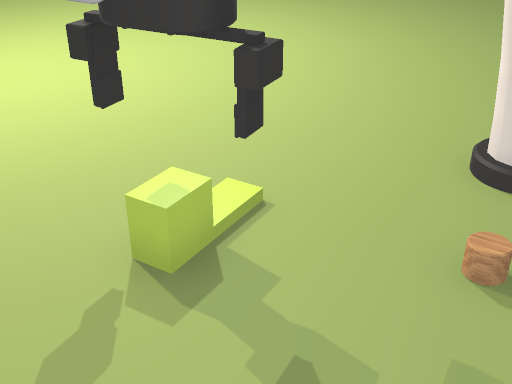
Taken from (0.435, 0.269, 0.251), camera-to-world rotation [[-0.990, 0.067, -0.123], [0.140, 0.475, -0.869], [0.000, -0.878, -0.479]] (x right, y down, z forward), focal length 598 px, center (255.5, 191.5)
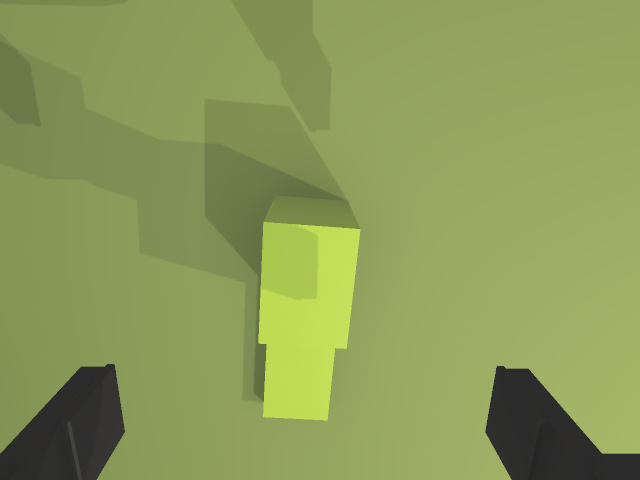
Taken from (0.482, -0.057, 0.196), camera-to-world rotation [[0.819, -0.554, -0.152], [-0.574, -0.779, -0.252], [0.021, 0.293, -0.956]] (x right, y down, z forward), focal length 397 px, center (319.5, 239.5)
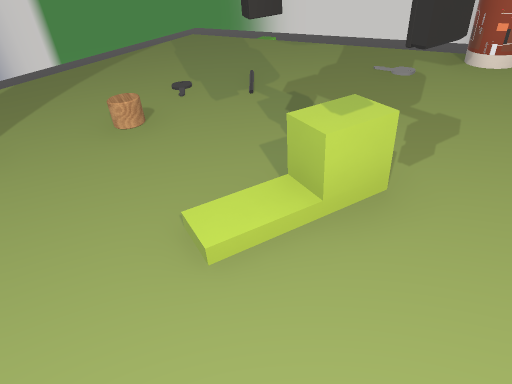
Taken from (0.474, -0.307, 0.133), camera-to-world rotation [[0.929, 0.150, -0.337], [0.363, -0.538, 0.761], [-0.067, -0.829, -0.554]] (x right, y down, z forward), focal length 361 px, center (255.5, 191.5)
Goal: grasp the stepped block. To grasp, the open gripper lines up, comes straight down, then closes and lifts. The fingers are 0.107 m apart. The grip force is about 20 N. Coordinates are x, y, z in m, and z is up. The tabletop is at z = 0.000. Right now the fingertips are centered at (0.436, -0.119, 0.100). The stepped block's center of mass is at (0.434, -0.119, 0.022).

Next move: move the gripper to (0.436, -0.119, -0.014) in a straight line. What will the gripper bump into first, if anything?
The table
